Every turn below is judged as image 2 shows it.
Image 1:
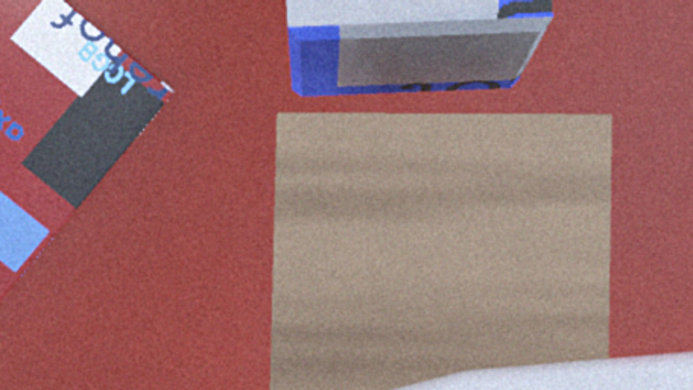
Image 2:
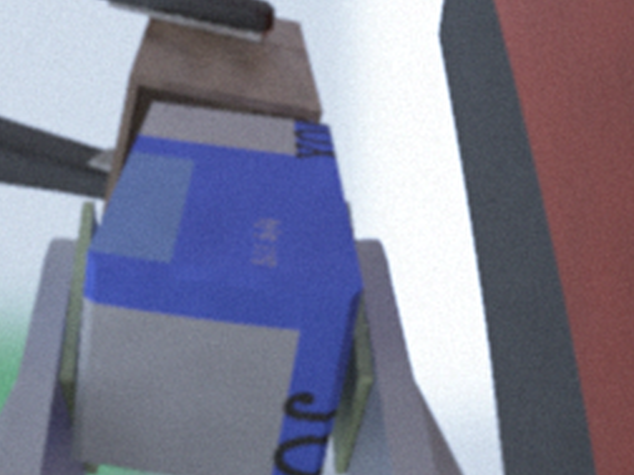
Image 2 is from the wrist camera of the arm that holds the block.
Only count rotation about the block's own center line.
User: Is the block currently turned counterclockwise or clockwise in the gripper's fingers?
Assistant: clockwise
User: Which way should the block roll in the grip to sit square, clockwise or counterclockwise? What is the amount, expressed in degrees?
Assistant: 6.9 degrees counterclockwise
